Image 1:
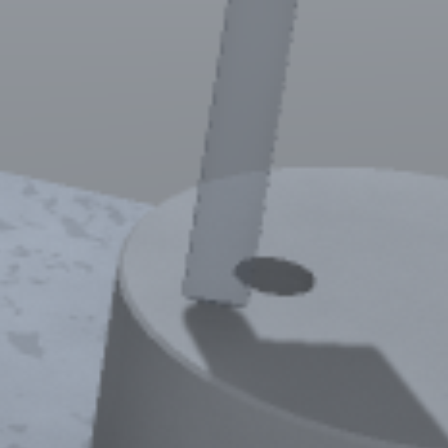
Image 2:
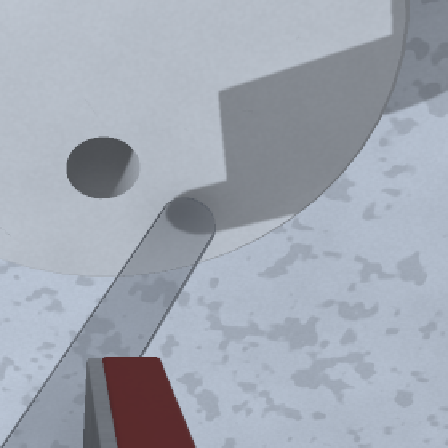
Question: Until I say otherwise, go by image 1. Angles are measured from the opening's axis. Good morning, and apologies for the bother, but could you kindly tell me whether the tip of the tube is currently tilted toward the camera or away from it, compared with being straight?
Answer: Toward
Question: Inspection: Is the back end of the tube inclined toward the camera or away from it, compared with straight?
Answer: The back end is inclined 24° away from the camera.
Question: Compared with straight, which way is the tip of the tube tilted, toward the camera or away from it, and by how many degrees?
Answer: Toward the camera, 24°
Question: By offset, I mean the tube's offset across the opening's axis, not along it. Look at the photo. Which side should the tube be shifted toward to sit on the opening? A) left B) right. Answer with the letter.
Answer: B
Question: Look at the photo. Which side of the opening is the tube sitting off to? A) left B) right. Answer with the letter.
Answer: A
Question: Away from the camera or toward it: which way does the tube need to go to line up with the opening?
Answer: away
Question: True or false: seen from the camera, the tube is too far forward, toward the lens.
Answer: True
